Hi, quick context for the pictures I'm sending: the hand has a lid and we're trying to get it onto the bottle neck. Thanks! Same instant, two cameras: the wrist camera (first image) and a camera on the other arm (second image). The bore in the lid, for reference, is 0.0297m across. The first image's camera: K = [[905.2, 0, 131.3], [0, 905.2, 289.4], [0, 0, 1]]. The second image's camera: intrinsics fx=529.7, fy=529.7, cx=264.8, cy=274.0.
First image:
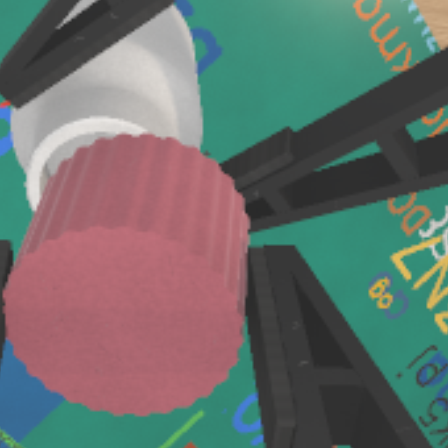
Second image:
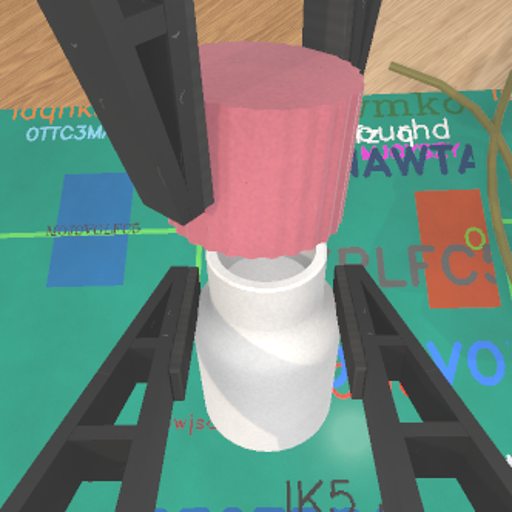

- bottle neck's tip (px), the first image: (102, 189)
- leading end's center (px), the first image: (143, 227)
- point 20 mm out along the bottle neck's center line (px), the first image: (97, 251)
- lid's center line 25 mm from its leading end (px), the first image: (121, 324)
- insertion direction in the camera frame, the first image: [0.01, -0.59, 0.81]
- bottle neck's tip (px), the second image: (266, 246)
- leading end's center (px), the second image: (254, 206)
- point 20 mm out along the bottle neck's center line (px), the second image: (265, 171)
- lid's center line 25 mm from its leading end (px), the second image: (260, 75)
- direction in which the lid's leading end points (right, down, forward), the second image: [-0.05, 0.78, 0.62]
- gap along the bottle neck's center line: 1.71 cm
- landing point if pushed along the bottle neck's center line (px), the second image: (256, 269)
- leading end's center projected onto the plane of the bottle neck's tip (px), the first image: (143, 175)

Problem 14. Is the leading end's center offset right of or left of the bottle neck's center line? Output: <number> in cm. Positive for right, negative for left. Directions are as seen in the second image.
-0.23

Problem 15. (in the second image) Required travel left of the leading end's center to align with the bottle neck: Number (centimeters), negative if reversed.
-0.23

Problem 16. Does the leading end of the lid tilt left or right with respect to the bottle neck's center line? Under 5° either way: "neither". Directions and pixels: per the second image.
neither

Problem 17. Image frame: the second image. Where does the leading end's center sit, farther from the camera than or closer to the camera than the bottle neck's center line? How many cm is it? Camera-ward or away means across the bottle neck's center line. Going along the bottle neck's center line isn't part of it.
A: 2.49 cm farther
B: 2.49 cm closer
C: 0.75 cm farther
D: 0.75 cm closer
D

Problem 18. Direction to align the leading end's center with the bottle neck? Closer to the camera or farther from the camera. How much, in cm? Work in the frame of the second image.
farther, 0.75 cm

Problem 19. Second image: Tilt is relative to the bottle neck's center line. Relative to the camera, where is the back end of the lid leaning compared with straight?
Away from the camera
